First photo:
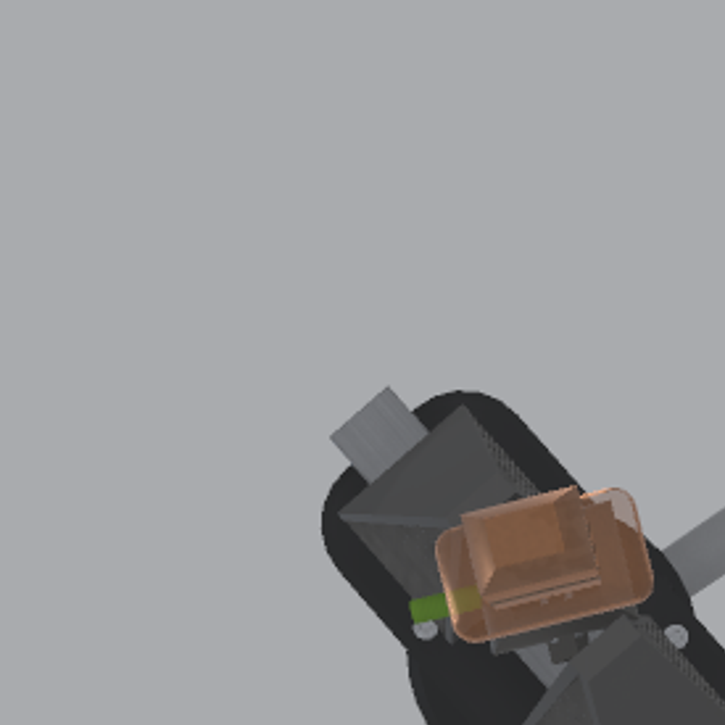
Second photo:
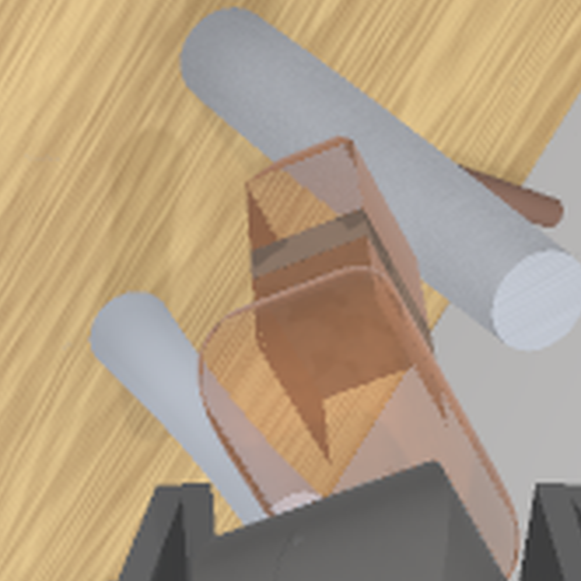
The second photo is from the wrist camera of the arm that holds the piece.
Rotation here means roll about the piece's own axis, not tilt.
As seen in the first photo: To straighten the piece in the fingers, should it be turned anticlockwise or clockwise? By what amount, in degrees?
anticlockwise, 27.4 deg
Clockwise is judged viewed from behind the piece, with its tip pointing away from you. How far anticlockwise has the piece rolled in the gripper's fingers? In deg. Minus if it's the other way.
27.4
